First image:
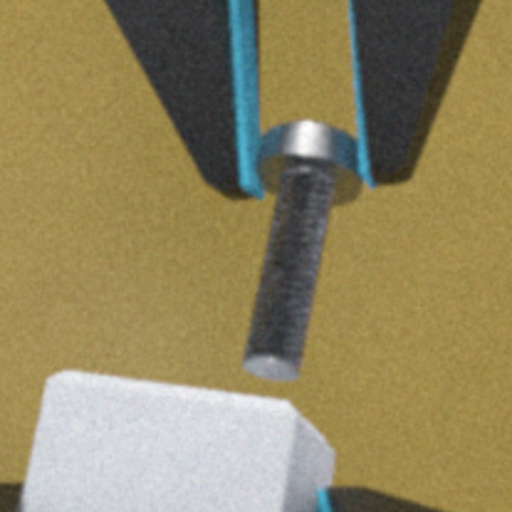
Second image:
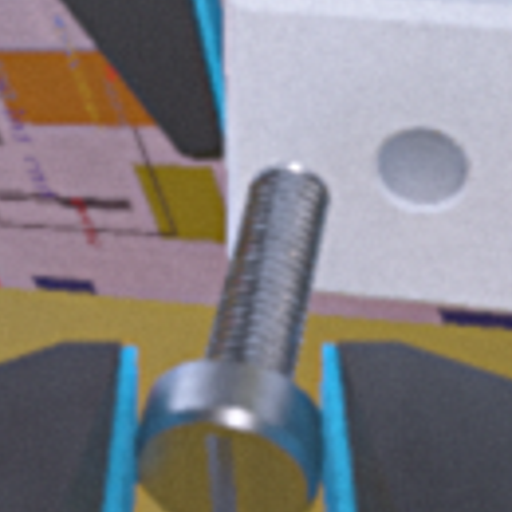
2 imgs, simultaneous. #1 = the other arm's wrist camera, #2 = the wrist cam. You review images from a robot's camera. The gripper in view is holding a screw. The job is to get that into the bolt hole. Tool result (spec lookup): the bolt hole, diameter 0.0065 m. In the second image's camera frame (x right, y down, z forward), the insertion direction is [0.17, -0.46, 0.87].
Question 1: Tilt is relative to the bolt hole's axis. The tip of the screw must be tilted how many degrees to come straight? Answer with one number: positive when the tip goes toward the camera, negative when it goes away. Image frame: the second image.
-8°
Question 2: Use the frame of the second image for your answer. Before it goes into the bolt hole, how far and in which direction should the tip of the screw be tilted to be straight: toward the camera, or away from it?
8° away from the camera
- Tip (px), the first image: (270, 371)
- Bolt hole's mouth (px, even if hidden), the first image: (175, 404)
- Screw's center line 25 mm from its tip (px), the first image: (314, 148)
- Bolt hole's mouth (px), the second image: (421, 170)
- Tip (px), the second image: (290, 193)
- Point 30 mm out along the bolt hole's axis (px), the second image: (372, 457)
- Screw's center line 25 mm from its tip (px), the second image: (223, 477)
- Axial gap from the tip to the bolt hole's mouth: 4.5 mm
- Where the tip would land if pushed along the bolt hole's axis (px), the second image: (299, 159)
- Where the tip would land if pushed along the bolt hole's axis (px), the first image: (262, 416)
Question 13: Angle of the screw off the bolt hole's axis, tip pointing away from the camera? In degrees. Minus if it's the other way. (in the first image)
-8
